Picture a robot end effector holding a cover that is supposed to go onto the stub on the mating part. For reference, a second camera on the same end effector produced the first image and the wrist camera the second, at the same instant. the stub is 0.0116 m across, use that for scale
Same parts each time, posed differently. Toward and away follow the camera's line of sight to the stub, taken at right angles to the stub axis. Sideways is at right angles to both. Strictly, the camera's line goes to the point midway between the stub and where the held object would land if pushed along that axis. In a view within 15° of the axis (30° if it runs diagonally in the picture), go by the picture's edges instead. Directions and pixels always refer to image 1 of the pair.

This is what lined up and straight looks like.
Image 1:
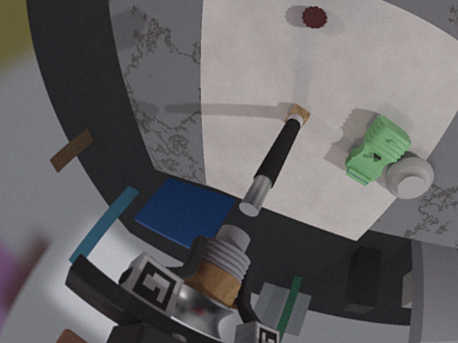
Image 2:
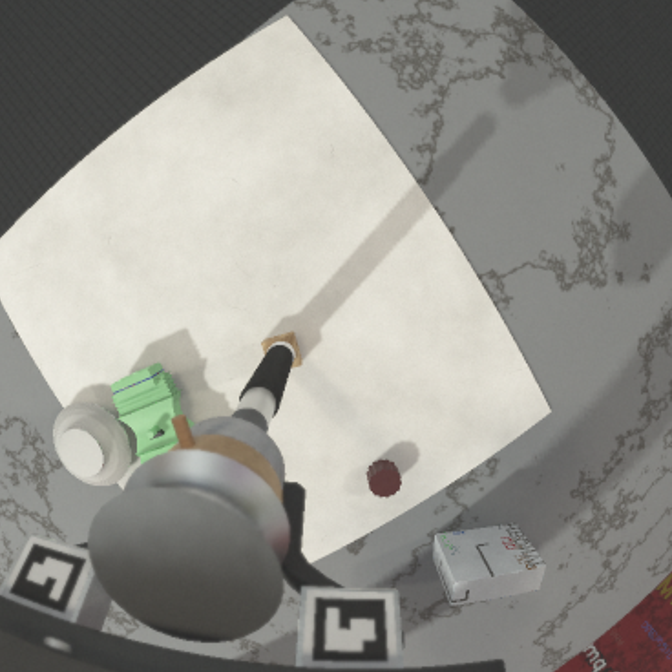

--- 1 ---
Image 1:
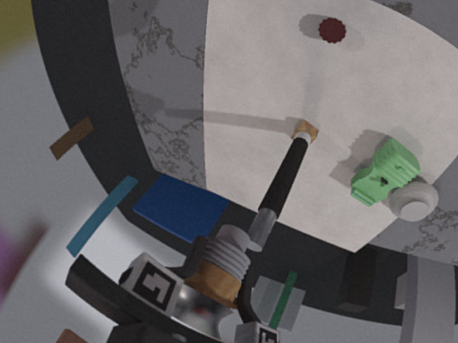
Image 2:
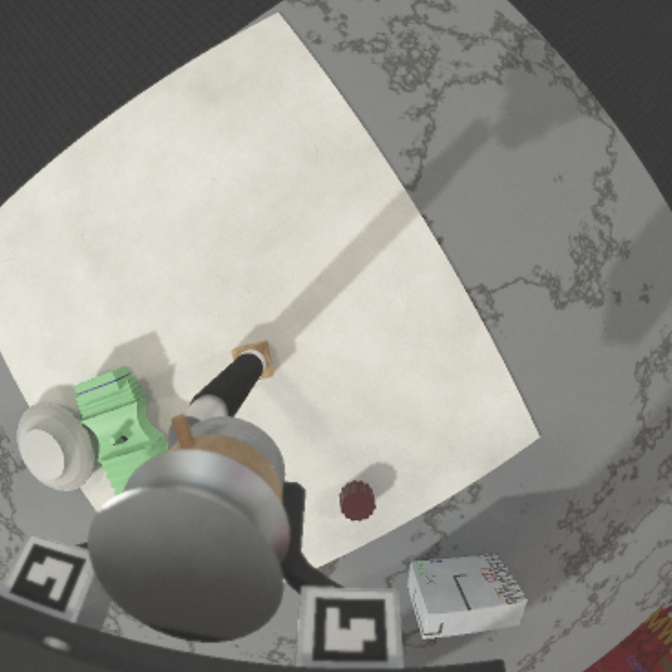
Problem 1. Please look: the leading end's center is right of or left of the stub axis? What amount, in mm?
left, 10.8 mm

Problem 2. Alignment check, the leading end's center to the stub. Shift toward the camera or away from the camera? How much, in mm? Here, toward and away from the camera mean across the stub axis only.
away, 7.7 mm

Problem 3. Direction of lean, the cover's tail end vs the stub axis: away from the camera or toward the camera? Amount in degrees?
toward, 2°

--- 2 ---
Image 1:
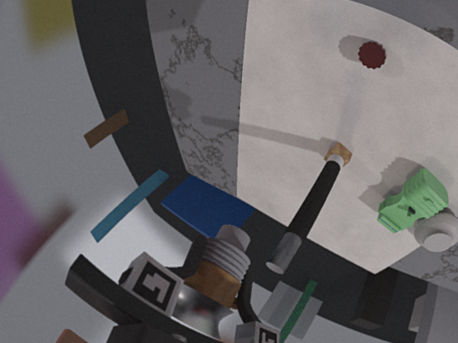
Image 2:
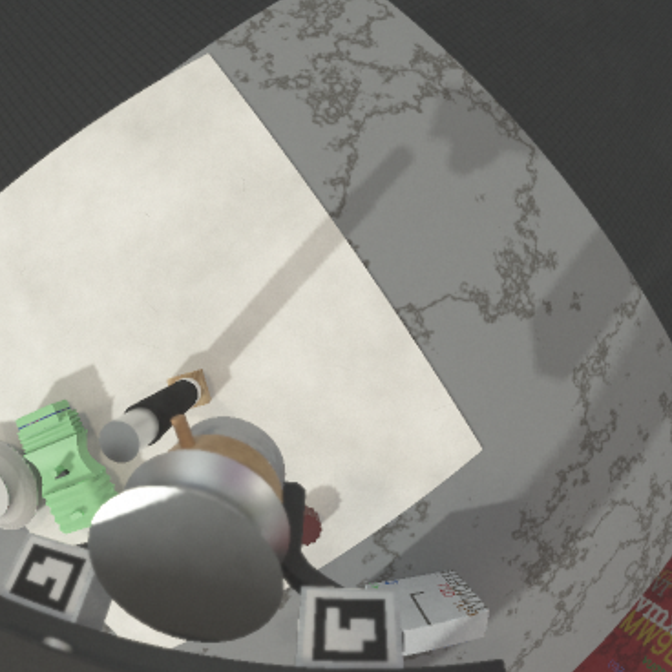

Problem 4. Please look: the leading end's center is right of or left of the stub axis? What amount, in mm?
left, 28.3 mm

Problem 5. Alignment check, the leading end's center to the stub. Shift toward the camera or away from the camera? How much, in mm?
away, 15.1 mm

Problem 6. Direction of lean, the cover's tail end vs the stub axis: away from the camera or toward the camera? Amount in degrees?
toward, 4°

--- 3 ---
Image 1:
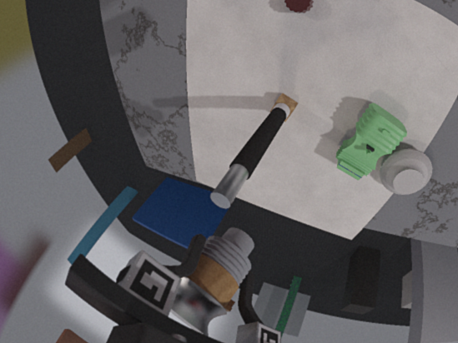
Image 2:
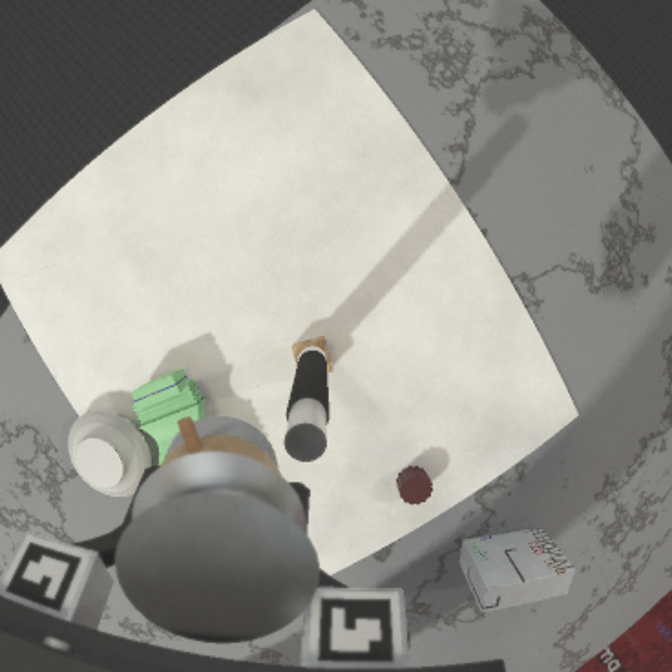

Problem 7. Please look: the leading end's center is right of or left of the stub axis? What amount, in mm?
right, 19.1 mm

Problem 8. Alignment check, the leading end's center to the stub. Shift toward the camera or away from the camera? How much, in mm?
toward, 8.6 mm

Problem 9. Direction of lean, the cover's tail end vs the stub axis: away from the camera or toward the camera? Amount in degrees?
toward, 4°

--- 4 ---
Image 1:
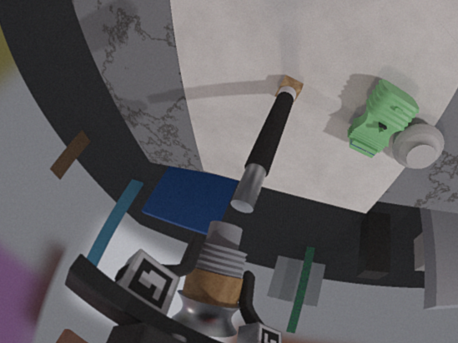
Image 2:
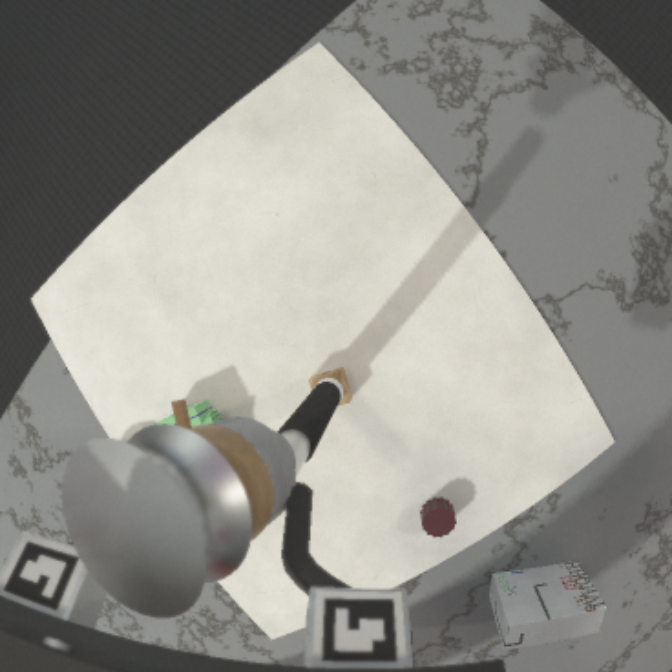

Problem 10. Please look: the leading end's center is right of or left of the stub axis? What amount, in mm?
left, 3.5 mm

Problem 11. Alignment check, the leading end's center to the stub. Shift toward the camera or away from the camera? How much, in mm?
toward, 7.0 mm

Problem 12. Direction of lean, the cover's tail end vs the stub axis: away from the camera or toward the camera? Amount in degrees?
away, 8°
